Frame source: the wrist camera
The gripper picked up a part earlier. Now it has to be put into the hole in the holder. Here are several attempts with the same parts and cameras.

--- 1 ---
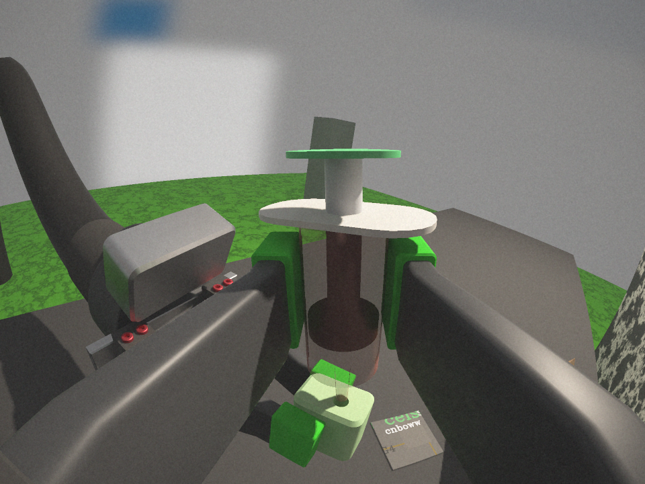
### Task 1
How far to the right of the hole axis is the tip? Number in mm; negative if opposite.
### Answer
0.0
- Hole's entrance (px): (340, 401)

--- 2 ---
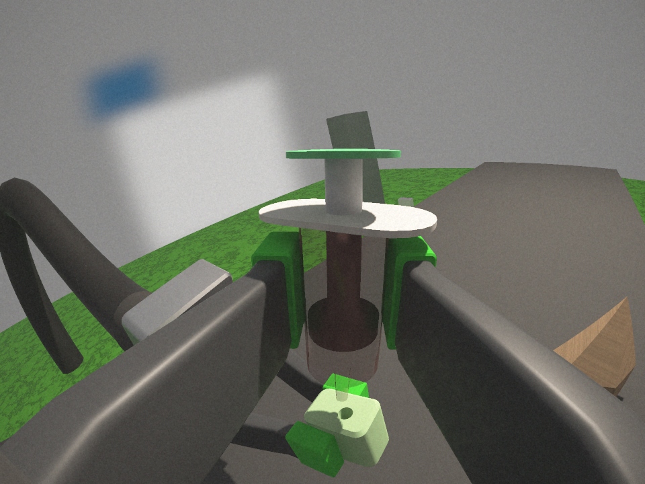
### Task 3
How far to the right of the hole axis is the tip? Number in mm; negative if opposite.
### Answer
1.0
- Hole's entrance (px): (345, 413)
